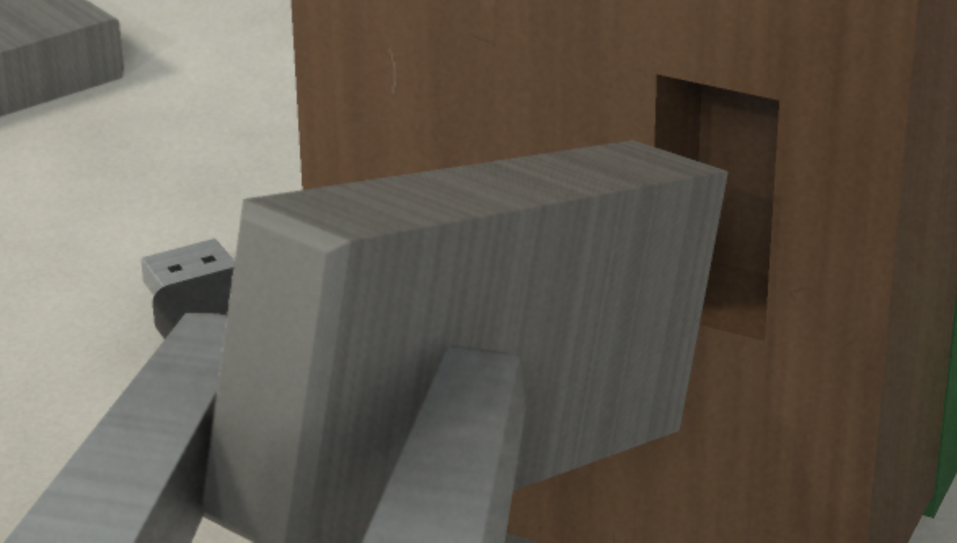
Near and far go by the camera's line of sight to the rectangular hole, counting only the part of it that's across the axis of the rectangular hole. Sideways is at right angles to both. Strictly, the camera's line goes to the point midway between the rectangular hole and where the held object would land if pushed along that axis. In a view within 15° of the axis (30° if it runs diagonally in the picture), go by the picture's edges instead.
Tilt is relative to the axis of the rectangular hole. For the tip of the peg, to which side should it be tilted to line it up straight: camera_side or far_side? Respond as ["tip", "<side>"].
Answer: ["tip", "camera_side"]

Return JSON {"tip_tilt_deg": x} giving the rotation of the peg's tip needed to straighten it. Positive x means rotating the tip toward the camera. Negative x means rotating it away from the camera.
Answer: {"tip_tilt_deg": 8}

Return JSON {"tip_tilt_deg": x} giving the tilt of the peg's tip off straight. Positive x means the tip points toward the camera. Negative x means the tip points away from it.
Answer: {"tip_tilt_deg": -8}

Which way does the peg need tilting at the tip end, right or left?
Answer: Left

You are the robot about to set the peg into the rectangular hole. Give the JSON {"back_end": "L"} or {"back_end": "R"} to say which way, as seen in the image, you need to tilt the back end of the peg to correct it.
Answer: {"back_end": "R"}

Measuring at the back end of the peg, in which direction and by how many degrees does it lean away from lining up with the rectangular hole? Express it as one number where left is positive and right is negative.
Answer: +20°

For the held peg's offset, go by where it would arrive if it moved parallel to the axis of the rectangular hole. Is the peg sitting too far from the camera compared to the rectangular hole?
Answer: Yes

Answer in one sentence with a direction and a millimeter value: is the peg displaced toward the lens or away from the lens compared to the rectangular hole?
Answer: It is displaced 1 mm away from the lens.

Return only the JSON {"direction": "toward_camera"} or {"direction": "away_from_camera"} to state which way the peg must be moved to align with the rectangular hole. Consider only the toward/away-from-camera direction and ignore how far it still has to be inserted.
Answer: {"direction": "toward_camera"}

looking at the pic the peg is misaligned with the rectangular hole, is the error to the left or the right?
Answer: to the right

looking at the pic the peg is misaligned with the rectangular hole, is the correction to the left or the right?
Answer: to the left

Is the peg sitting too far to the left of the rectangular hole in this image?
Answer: No
